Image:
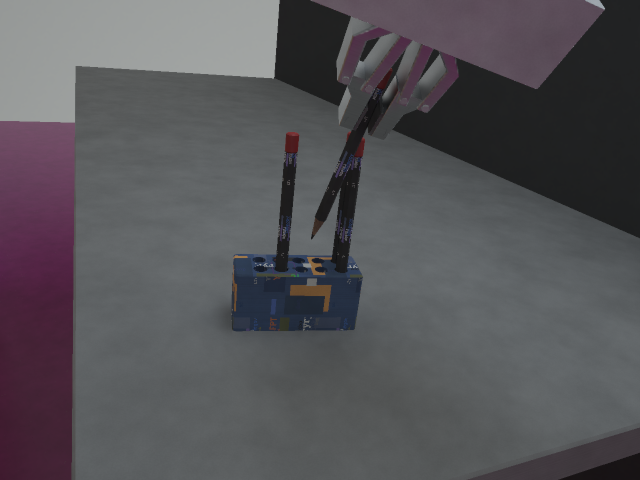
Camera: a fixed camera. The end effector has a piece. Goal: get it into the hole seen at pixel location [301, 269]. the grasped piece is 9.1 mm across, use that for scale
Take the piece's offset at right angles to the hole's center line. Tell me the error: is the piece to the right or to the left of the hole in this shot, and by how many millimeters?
To the right, 5.1 millimeters
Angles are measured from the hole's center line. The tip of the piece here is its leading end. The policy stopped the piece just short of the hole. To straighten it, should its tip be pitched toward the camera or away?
Its tip should be pitched toward the camera.
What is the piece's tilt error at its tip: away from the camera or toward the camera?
The tip is off by 8° away from the camera.
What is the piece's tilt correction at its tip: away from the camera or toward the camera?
The tip needs 8° toward the camera.
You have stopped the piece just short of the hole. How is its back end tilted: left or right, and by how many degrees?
Right, 15°
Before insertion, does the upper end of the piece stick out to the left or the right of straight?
right
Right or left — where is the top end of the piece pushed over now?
It is pushed over to the right.
